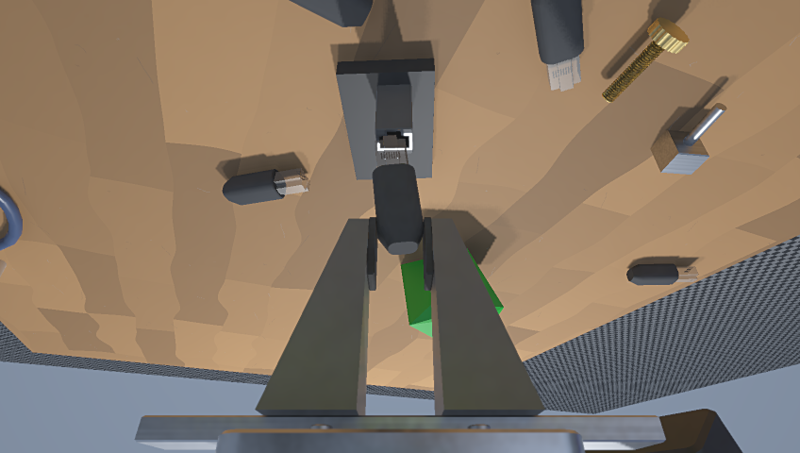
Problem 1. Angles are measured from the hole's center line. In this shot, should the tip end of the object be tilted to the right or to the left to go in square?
It should be tilted to the right.
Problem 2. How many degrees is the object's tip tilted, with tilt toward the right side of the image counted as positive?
-6°
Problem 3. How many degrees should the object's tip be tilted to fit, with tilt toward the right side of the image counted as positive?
6°
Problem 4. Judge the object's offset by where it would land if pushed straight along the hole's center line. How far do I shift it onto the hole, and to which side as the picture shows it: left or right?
1.8 mm to the right
